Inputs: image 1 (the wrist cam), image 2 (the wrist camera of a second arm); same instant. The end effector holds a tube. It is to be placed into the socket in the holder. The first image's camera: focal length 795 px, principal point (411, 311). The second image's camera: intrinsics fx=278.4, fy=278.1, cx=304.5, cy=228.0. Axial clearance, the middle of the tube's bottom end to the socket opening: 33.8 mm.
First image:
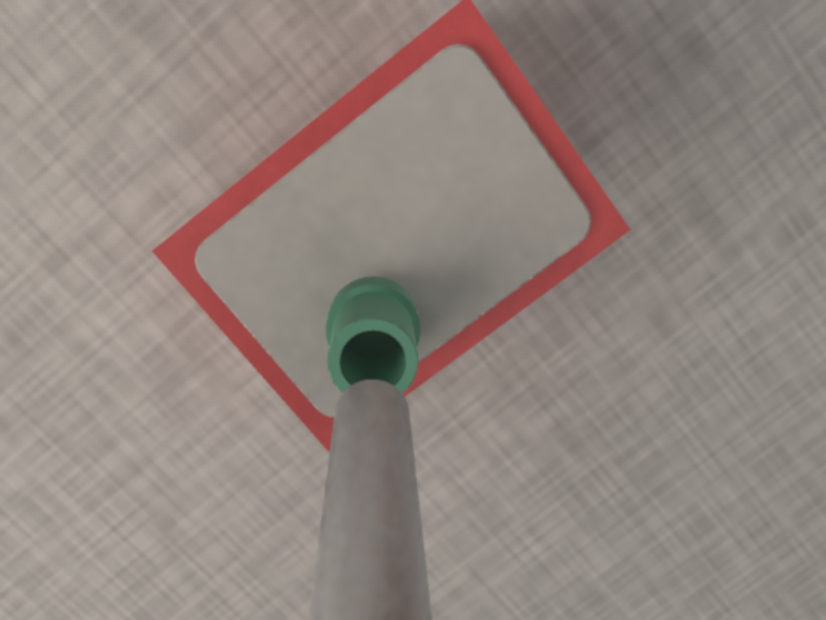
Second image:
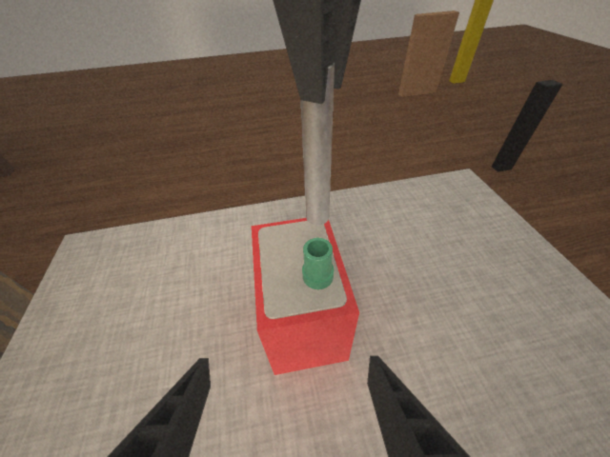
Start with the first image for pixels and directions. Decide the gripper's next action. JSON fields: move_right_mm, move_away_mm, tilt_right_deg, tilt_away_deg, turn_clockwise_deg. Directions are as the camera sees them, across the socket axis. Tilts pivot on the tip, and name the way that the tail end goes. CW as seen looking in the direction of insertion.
{"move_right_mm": 0.1, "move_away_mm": 0.0, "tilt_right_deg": 0, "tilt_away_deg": 0, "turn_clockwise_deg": 0}
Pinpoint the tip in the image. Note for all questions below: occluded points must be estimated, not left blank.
(372, 414)
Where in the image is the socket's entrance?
(372, 362)
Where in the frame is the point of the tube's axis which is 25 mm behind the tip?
(371, 469)
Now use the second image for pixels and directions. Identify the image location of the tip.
(317, 216)
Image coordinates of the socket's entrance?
(317, 248)
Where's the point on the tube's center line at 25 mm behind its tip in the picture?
(317, 187)
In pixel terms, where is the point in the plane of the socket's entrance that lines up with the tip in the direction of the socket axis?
(317, 248)
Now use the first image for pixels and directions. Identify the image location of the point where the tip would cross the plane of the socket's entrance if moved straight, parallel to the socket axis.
(372, 362)
